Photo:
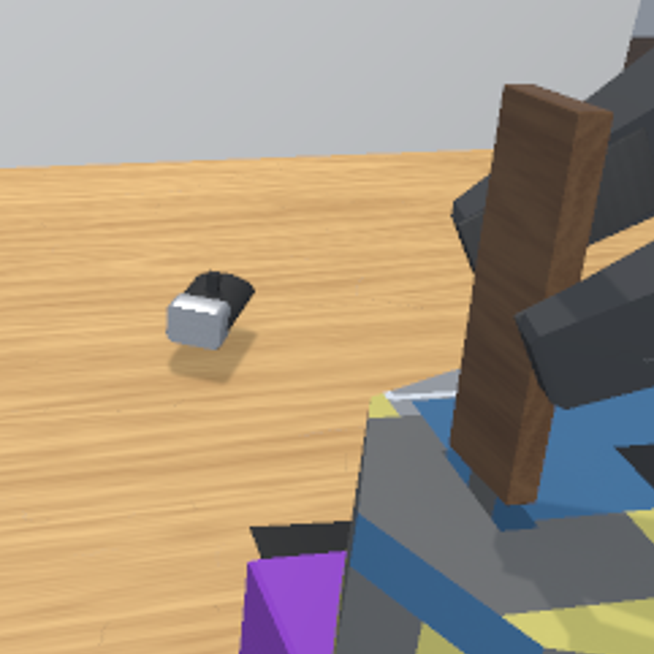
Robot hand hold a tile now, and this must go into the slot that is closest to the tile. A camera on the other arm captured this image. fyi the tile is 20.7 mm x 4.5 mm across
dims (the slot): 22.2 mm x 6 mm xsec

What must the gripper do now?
Tilt the tile's top 3° right and 6° toward the camera, pivoting on its bottom. Then guide it straight in.

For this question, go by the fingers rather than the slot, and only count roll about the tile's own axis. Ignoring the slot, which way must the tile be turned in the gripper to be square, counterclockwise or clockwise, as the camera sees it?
It must be turned clockwise in the gripper.

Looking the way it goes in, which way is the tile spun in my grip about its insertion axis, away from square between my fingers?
Counterclockwise

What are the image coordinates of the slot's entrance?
x=487, y=487

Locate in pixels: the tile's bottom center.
x=490, y=473

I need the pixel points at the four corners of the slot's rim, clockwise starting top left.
x=440, y=450, x=476, y=447, x=539, y=527, x=500, y=531

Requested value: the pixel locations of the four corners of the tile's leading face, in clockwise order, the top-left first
x=448, y=446, x=475, y=444, x=535, y=504, x=505, y=506

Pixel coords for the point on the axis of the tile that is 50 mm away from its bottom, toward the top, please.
x=554, y=104

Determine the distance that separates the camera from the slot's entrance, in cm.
18.2 cm

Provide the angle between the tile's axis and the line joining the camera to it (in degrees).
66°

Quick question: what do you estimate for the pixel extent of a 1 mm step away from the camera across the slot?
3.5

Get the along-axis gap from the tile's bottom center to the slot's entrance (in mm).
2.2 mm

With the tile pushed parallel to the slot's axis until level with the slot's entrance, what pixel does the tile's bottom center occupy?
x=486, y=487

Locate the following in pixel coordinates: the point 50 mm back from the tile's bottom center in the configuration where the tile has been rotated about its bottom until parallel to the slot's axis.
x=575, y=116
